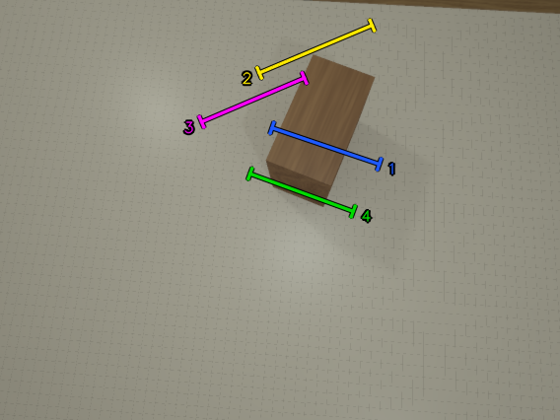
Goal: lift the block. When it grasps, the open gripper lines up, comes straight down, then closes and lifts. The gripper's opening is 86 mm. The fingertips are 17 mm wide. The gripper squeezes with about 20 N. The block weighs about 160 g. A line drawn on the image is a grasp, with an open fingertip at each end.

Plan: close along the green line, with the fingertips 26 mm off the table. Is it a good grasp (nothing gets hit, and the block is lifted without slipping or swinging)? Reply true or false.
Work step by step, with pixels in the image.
Open fingertips: (250, 173) and (353, 211)
Way in: clear.
The fingers overlap it by 40 mm from their tips.
Width at the pads: 46 mm
Once gripped, the pads press on it head-on.
Weight: about 160 g
Center of mass: (318, 137), 42 mm horizontally from the middle of where it's gripped
The pads can hold that.
Answer: true
